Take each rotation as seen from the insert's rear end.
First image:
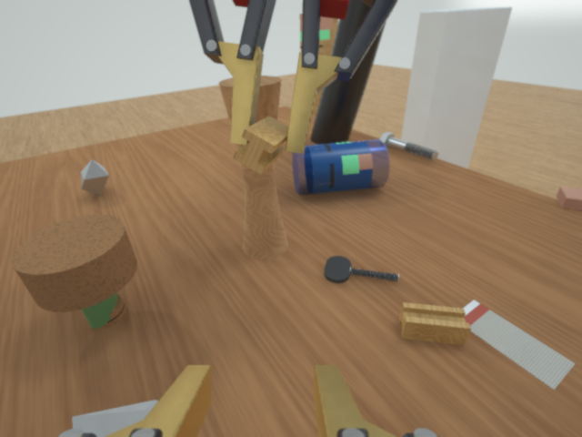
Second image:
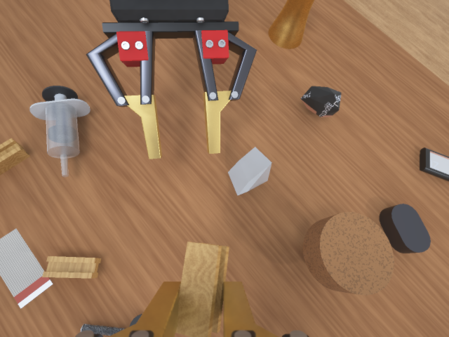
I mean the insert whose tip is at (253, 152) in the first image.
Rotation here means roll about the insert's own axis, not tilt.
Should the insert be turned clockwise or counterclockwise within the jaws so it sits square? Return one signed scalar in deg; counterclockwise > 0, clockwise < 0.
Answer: -19
